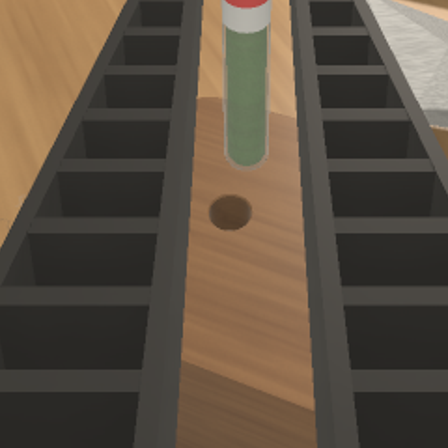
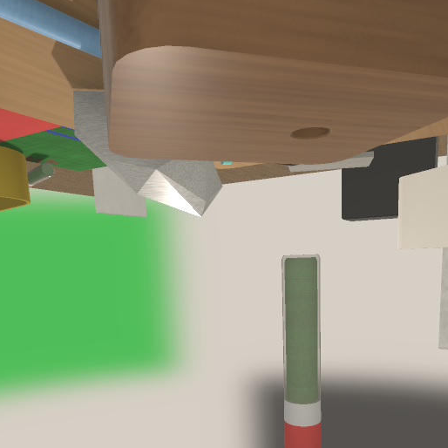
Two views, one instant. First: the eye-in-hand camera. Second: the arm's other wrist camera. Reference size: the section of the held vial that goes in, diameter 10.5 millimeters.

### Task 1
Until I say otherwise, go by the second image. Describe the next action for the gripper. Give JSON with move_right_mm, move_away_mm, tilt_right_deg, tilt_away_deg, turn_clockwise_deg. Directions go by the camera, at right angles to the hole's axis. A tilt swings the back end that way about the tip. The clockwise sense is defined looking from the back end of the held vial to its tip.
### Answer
{"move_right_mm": 3.1, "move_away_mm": 13.2, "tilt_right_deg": 0, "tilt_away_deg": 0, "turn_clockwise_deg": 0}
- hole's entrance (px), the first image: (230, 212)
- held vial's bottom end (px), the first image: (246, 155)
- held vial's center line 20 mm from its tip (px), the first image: (246, 91)
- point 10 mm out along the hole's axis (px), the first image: (229, 185)
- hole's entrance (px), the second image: (310, 133)
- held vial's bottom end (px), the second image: (300, 254)
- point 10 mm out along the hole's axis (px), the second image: (311, 169)
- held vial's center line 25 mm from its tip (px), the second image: (301, 343)
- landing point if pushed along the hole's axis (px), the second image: (299, 120)
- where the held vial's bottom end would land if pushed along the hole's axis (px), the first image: (246, 253)
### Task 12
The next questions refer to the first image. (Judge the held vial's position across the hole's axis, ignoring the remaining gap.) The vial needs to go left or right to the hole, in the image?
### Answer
Left
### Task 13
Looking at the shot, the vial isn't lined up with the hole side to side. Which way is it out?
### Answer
Right
